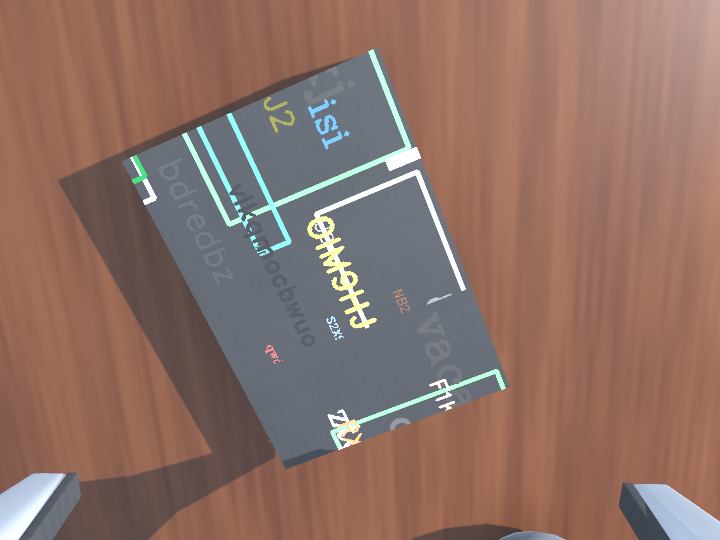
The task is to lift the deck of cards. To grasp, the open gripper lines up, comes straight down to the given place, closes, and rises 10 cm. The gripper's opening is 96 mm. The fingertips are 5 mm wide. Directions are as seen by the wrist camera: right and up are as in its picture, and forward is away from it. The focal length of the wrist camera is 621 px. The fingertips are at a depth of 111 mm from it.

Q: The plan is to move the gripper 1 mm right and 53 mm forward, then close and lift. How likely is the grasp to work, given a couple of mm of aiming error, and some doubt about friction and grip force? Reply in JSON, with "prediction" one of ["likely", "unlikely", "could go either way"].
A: {"prediction": "unlikely"}

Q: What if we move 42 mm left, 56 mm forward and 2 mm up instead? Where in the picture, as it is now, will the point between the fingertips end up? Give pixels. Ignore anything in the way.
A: (197, 406)
